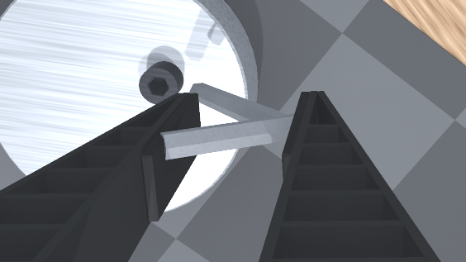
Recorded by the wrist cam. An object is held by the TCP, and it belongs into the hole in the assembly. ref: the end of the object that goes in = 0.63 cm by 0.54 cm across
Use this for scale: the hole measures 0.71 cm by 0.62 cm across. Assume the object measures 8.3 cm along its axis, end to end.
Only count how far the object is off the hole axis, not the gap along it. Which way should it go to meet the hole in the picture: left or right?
Left
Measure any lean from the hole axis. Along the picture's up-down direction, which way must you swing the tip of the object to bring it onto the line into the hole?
Upward
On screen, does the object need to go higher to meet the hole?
No
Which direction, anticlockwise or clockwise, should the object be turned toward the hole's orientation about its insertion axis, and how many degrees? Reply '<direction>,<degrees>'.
clockwise,10
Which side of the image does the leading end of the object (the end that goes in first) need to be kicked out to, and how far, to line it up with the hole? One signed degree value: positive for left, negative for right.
-28°
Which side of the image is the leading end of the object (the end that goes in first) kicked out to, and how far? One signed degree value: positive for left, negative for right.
28°
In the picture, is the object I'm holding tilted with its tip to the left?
Yes
